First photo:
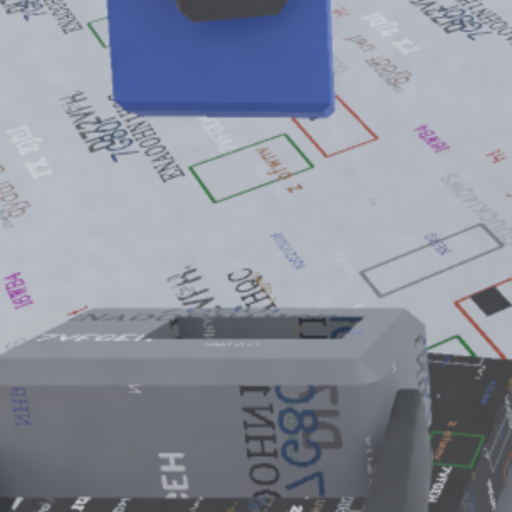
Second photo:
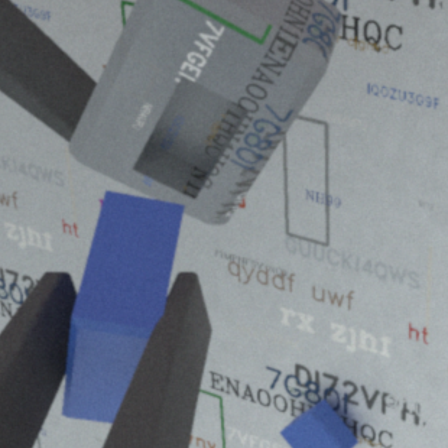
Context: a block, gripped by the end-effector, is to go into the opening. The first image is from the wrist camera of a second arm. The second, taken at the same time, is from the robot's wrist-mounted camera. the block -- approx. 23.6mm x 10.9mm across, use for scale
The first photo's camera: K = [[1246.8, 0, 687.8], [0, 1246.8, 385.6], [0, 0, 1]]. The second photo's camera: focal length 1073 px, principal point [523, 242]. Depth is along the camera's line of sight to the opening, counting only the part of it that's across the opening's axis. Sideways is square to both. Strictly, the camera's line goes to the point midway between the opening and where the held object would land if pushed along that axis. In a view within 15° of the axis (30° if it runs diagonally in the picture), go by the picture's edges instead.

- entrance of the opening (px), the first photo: [256, 327]
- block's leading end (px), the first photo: [230, 114]
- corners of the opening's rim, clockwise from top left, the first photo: [138, 339], [177, 316], [365, 316], [341, 339]
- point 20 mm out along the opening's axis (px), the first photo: [239, 166]
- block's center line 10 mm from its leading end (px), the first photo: [225, 27]
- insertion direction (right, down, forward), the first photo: [0.00, 0.96, 0.29]
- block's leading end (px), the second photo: [138, 245]
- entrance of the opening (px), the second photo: [189, 140]
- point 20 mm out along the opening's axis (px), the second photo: [151, 220]
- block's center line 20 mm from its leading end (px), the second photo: [113, 352]
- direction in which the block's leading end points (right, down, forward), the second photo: [-0.07, -0.74, 0.66]
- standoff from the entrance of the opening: 26.1 mm
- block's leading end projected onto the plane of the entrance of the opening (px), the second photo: [188, 138]
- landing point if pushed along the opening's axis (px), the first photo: [253, 327]
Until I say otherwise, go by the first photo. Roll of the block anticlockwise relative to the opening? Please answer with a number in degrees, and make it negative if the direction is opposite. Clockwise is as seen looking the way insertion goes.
13
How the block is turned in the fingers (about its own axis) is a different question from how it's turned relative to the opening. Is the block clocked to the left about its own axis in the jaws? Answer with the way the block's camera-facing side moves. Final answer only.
yes
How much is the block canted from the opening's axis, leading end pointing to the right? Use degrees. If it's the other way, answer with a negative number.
-3
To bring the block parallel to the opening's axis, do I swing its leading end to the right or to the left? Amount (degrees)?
right, 3 degrees
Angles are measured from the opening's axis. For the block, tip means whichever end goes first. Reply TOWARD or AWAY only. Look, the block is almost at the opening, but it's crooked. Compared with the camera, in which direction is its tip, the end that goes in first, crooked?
TOWARD
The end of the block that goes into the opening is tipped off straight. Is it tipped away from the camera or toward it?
toward
